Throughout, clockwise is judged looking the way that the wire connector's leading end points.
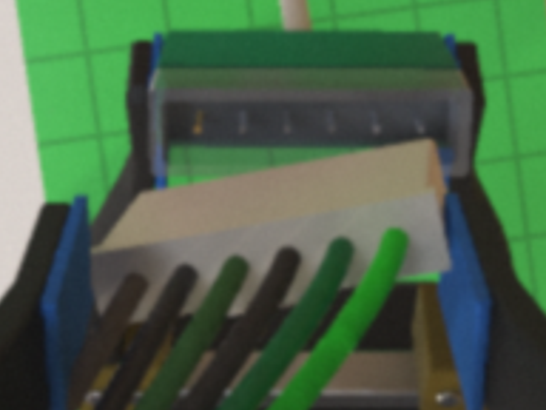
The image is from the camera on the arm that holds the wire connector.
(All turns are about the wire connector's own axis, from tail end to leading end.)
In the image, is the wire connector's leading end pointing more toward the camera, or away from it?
Away
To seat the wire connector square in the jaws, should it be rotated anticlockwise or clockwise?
Clockwise
